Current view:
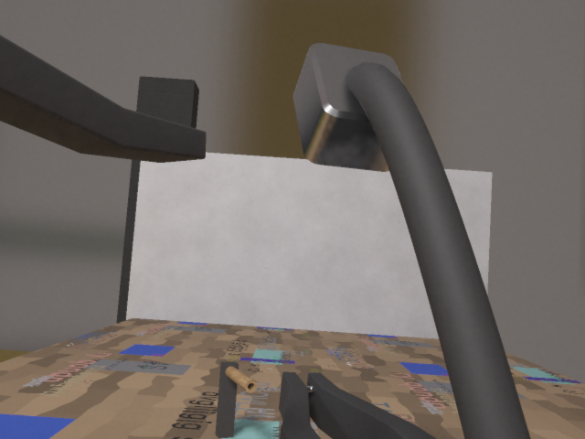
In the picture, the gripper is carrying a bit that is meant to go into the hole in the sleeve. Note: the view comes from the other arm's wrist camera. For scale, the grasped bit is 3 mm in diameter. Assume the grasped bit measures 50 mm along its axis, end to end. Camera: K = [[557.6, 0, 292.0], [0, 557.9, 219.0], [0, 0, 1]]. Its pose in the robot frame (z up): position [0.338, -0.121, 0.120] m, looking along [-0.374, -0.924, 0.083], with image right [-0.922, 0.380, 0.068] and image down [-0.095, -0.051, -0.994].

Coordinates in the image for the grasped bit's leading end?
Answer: [259, 389]
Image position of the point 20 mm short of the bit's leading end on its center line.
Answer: [279, 389]
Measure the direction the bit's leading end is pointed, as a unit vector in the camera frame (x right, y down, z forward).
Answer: [-0.59, 0.24, 0.77]
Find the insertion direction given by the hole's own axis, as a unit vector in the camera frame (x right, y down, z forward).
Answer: [-0.38, 0.05, 0.92]
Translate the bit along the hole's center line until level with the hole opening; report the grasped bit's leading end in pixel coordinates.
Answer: [257, 387]
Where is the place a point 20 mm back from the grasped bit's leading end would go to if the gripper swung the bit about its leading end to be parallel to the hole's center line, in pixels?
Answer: [271, 397]
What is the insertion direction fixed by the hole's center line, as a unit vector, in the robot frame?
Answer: [0.00, -1.00, 0.00]
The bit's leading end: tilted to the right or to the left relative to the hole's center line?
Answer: left
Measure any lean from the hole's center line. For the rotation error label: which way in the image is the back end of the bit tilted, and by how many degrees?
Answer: Right, 15°
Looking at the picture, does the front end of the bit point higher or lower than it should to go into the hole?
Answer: lower
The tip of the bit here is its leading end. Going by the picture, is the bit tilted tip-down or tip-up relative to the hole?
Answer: tip-down
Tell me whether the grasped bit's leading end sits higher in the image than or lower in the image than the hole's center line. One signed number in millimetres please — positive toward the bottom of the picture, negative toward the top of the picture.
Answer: 1.0
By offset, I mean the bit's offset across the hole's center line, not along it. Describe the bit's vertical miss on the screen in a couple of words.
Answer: Too far down
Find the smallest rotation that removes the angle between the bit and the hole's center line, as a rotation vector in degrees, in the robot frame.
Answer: [-12, 0, -14]
